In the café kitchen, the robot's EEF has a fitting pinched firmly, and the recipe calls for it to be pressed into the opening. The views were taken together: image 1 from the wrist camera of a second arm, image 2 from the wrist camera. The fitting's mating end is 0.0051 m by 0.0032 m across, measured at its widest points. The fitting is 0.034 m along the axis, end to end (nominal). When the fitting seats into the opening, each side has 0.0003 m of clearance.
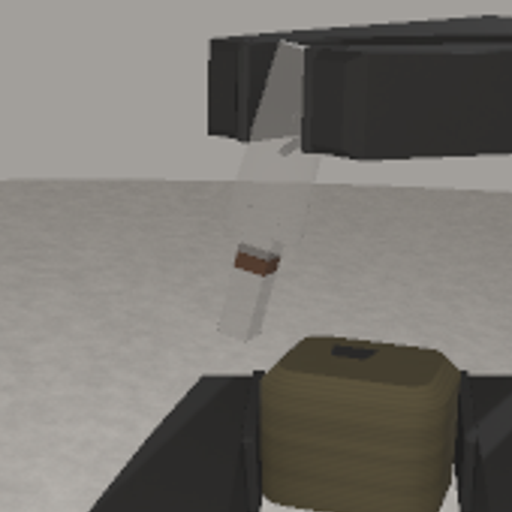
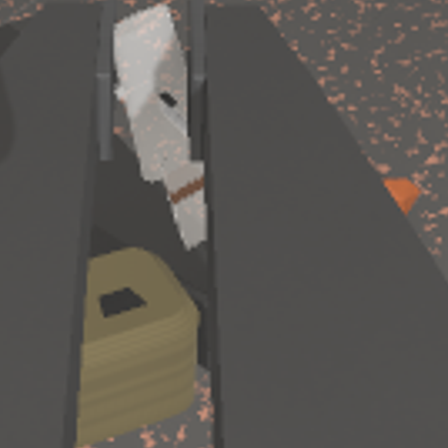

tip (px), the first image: (235, 332)
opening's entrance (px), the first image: (352, 352)
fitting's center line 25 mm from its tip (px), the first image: (290, 127)
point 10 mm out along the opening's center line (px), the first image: (355, 270)
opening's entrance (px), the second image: (119, 301)
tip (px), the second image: (197, 233)
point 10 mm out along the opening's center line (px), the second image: (118, 239)
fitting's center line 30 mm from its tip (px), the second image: (145, 48)
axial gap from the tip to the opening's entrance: 0.25 cm
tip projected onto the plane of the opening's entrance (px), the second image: (197, 247)
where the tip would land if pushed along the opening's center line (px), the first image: (235, 352)

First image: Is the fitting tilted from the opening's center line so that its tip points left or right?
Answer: left

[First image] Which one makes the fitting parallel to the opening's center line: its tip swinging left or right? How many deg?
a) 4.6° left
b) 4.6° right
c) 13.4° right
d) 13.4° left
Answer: c

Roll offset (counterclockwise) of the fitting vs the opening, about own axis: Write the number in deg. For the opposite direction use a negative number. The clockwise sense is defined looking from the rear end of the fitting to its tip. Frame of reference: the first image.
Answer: +3.6

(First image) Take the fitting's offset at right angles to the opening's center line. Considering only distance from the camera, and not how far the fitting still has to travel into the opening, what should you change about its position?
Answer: Move it farther from the camera

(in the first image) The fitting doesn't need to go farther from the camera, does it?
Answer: Yes, it does.

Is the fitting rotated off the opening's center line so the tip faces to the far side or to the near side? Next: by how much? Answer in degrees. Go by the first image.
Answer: far side, 4.6°

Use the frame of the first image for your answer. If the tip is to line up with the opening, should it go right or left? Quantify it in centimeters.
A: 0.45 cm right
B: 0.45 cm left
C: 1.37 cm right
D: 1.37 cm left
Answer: C

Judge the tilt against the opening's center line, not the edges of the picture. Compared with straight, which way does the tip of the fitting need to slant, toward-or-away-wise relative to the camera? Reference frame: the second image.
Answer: Toward the camera

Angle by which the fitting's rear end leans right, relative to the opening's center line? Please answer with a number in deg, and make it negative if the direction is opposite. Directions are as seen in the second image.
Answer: -12.9

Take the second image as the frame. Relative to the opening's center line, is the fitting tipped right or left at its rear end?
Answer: left
